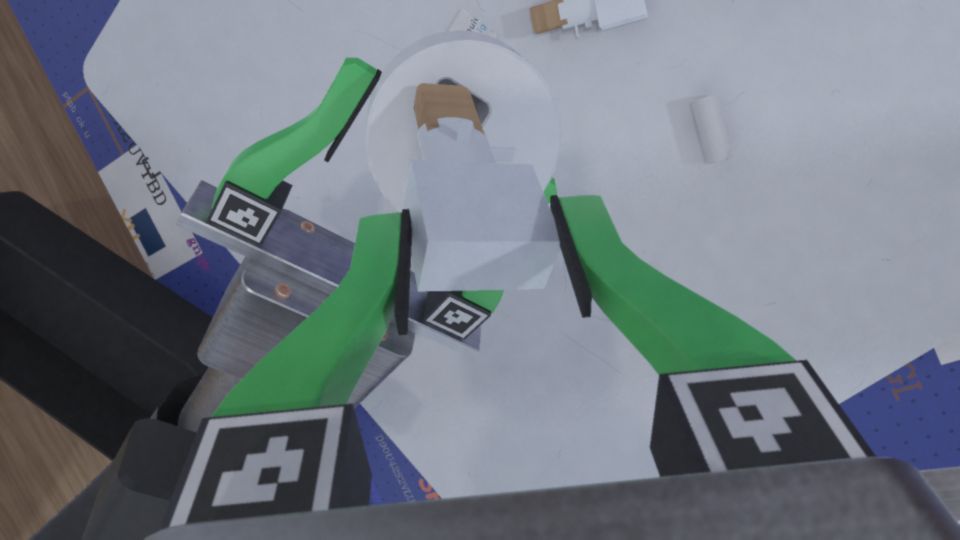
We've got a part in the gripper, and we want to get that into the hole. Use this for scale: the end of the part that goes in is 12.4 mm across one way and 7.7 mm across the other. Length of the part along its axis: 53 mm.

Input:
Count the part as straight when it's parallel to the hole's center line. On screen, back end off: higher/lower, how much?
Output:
Lower, 19.5°

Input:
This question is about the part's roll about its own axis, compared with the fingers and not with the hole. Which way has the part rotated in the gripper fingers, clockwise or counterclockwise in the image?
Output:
Clockwise

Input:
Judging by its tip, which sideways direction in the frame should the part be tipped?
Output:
Right

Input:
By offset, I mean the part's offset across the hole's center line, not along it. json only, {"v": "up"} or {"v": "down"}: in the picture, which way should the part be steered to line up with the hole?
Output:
{"v": "down"}

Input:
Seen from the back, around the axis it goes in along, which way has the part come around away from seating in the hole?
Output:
Counterclockwise

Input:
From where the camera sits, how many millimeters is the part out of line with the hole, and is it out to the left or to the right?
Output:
4 mm, to the left
